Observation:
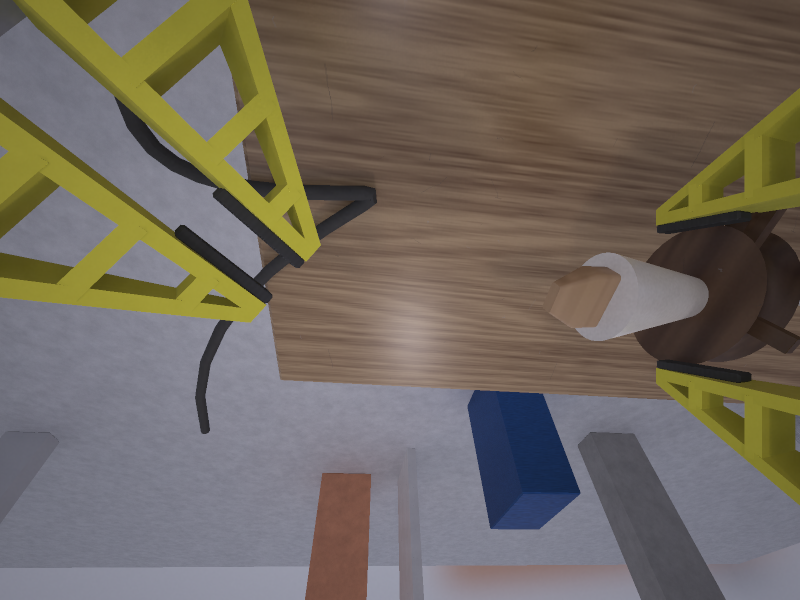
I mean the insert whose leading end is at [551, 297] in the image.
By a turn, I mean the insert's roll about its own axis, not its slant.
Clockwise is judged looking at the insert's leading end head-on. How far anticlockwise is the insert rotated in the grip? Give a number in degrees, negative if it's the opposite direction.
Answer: -31
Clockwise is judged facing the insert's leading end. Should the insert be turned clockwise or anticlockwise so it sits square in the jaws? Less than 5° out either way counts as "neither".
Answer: Anticlockwise
